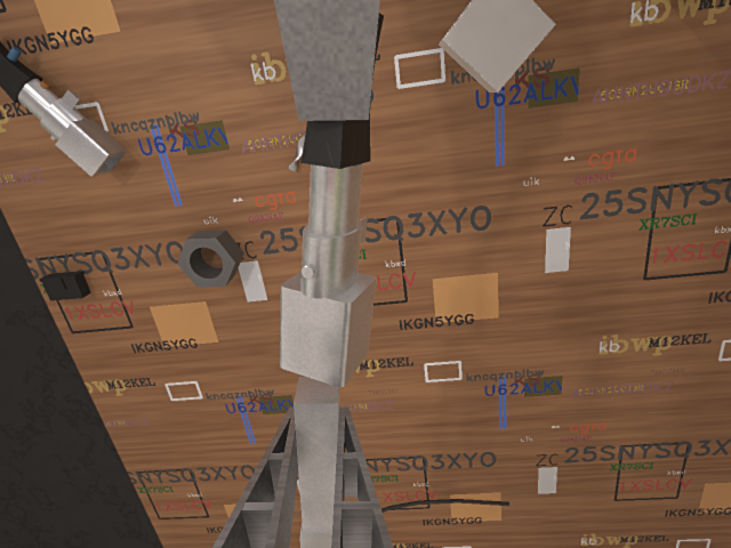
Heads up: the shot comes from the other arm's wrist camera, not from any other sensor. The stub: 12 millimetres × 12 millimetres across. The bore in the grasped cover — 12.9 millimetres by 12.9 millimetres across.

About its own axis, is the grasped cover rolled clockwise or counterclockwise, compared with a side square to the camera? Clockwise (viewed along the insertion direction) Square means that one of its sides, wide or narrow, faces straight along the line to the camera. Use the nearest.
Clockwise
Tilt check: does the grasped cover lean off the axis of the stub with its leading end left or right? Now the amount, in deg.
Left, 5°
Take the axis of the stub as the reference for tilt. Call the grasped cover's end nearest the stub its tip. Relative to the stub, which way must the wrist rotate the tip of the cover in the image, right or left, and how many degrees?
Right, 5 degrees
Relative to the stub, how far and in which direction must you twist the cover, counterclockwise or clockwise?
Twist it 23° counterclockwise.
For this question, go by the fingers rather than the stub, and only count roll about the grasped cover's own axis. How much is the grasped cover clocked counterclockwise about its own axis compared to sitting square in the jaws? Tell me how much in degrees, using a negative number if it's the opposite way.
-23
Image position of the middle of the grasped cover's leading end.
(325, 360)
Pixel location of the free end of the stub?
(317, 389)
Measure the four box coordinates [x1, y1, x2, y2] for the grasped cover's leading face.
[277, 335, 369, 389]
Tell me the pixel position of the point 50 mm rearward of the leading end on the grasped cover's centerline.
(337, 178)
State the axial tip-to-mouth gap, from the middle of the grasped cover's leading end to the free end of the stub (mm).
9.9 mm
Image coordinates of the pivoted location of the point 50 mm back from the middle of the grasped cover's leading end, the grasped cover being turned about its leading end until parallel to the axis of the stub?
(319, 177)
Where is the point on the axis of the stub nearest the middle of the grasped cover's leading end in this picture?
(316, 360)
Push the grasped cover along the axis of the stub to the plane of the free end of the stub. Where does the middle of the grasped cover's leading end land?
(326, 389)
